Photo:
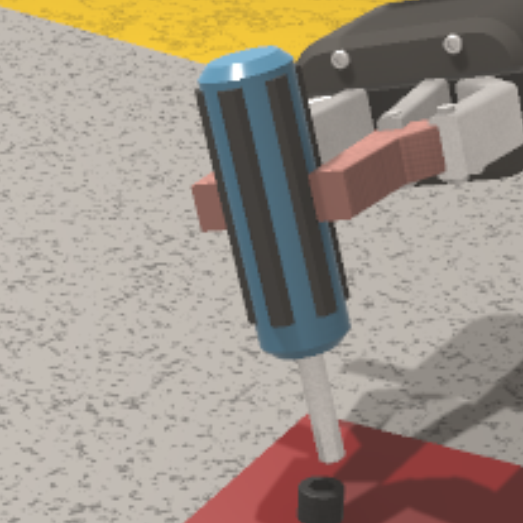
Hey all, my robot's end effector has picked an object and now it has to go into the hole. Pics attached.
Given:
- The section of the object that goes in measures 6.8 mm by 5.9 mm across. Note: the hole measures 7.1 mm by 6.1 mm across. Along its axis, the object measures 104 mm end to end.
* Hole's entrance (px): (321, 485)
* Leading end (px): (332, 459)
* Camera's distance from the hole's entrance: 54.6 cm
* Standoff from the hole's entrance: 7.8 mm
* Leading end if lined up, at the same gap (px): (323, 459)
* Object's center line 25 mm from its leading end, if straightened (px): (338, 370)
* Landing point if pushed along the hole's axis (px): (331, 485)
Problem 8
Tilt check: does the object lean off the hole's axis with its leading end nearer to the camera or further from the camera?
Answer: Nearer
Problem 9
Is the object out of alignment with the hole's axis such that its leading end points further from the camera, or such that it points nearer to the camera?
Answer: Nearer
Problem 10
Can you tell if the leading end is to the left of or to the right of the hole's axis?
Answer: Right
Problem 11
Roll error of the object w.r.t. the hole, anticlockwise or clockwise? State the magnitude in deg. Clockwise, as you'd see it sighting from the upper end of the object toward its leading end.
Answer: Can't tell exactly from this view: somewhere between 19° clockwise and 26° anticlockwise. I'd look again from closer, or from another side.
